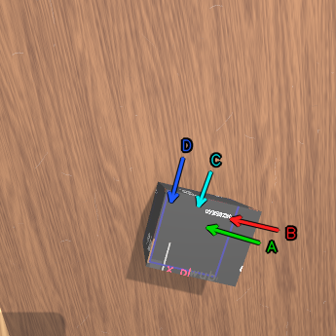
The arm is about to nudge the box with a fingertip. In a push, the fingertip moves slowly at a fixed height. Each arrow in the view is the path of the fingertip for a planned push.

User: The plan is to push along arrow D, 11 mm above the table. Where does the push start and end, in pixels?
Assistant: From (182, 158) to (171, 201)

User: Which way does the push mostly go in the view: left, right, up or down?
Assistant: down

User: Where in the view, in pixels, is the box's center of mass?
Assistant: (192, 229)

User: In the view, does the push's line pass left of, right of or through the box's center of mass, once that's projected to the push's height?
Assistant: Left of it

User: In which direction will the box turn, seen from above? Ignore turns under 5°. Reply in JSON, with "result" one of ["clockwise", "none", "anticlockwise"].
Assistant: {"result": "anticlockwise"}
